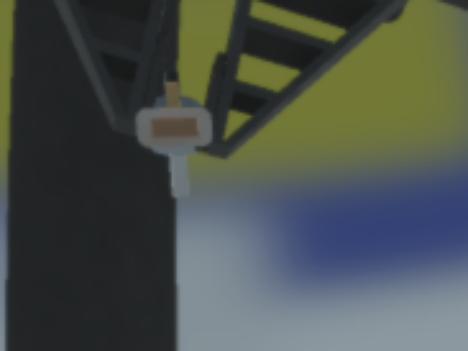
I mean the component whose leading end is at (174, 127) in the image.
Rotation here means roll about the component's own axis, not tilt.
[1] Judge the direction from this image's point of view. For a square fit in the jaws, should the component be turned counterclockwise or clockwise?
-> Clockwise
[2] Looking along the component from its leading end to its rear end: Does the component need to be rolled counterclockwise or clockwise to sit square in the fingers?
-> Clockwise
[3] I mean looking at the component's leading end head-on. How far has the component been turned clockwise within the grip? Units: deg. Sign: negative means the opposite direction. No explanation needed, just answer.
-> -16.8
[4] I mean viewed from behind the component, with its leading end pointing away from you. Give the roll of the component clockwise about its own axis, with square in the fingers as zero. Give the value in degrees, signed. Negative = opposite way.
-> 16.8
